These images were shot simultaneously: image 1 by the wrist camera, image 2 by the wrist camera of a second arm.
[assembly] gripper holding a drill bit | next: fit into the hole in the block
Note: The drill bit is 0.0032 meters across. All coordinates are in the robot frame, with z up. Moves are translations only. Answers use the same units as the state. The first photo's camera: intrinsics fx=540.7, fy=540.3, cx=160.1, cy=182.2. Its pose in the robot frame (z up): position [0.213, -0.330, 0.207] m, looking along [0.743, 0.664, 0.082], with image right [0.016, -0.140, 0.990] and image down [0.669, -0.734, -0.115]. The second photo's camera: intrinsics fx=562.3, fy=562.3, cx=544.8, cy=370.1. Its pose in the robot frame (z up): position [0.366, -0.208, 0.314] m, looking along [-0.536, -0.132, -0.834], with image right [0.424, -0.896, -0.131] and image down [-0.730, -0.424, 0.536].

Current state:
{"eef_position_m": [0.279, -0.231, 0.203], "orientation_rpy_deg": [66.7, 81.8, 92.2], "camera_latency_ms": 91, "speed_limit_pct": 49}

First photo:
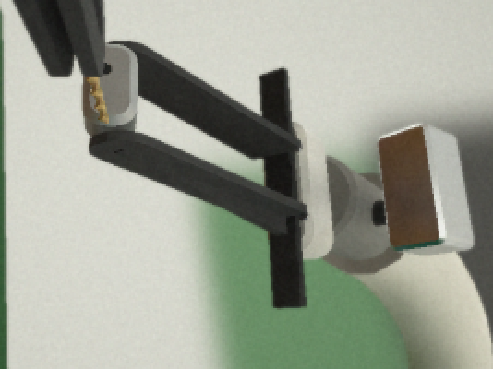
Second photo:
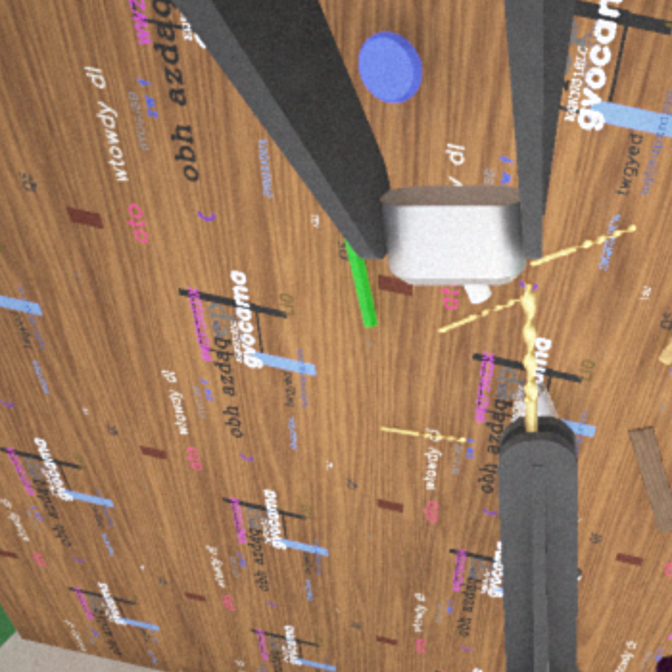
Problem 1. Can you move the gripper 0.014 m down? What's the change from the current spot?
[0.000, 0.000, -0.014]
